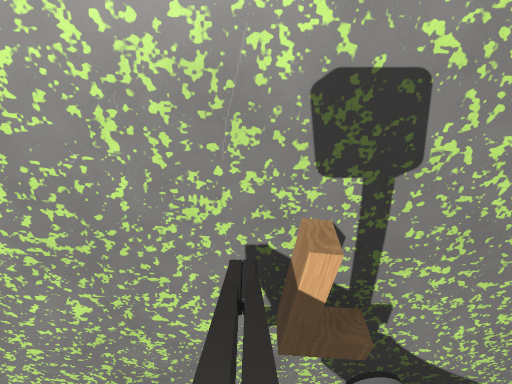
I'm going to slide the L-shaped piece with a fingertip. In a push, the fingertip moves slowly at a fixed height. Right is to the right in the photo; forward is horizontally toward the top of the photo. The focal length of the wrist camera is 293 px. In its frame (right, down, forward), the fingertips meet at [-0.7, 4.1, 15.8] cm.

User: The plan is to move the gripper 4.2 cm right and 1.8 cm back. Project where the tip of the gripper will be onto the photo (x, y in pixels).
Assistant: [316, 288]

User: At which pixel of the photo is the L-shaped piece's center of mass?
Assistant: [313, 305]

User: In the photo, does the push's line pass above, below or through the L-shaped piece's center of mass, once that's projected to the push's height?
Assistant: Above it

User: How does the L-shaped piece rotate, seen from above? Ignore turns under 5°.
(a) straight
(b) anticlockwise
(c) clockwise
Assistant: c

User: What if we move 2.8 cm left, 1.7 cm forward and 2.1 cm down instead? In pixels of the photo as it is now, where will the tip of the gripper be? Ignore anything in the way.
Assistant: [193, 218]

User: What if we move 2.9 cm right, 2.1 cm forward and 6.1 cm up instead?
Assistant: [323, 366]
